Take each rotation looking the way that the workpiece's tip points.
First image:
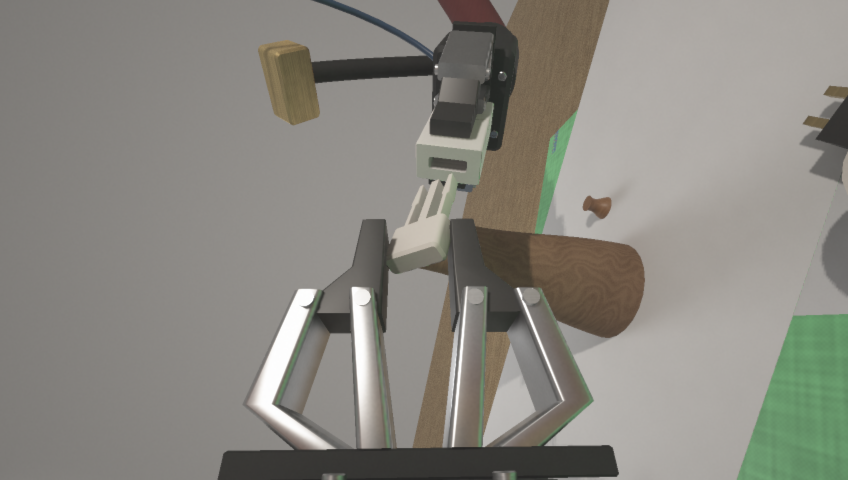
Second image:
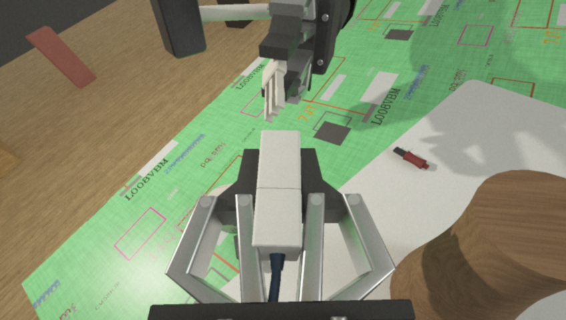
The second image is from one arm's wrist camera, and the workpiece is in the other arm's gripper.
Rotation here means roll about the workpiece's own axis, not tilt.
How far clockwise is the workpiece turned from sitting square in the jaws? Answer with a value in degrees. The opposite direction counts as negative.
-30
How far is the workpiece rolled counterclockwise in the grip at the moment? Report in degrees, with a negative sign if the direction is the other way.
30
